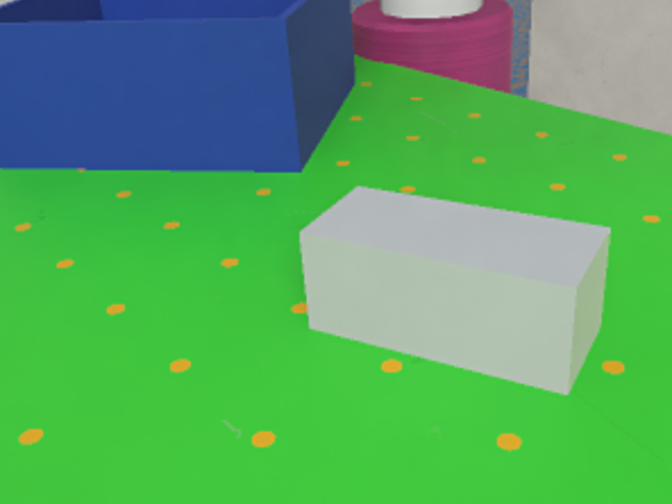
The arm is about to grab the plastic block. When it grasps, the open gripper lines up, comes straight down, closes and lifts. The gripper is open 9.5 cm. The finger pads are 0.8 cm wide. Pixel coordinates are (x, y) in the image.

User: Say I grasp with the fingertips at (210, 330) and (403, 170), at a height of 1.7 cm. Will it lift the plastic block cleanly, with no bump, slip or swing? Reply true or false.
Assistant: false
